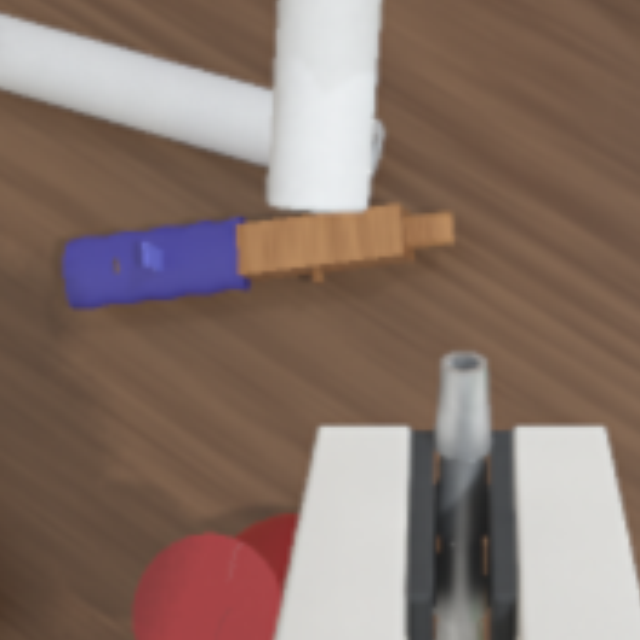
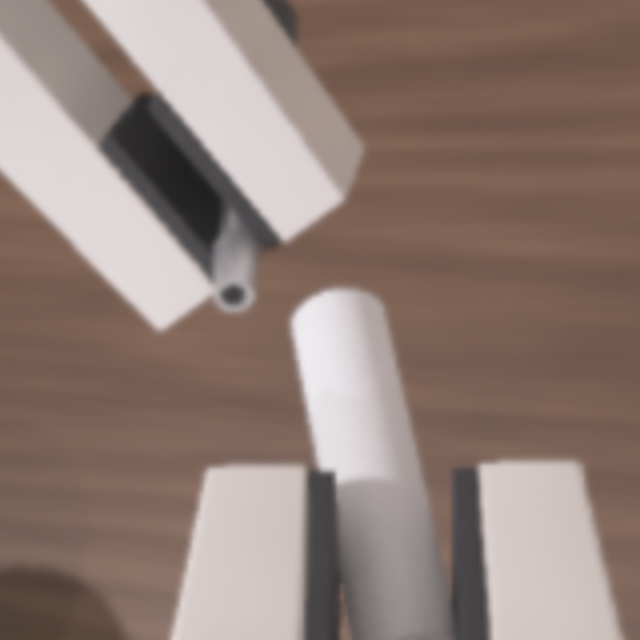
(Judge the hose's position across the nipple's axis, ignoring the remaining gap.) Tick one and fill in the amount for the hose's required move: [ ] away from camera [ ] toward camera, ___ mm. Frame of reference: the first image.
Toward camera, 1.7 mm
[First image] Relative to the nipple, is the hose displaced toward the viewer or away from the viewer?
Away from the viewer
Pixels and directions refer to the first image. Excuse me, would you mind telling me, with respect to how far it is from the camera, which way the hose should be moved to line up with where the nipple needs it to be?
Nearer the camera
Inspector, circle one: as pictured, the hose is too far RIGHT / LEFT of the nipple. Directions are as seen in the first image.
Left
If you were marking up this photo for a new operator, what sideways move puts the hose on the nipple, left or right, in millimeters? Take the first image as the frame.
Right, 10.5 mm
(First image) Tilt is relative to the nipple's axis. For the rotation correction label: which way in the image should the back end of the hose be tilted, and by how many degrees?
Left, 4°
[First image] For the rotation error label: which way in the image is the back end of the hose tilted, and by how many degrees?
Right, 4°
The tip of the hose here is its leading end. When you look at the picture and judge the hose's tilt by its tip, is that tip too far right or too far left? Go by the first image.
The tip is too far left.
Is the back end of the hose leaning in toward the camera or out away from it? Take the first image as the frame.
away
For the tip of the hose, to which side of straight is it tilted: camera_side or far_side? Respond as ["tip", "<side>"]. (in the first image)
["tip", "camera_side"]
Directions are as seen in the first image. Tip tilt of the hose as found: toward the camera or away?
As found, the tip is tilted 20° toward the camera.
